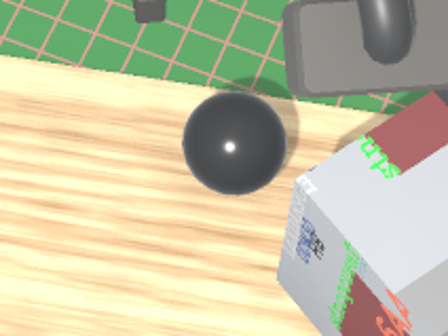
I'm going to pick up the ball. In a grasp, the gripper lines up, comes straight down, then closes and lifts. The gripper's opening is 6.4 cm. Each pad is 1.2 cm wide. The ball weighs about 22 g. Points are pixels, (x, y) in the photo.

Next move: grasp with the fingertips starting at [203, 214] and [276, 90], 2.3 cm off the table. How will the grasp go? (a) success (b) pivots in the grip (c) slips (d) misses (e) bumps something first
a
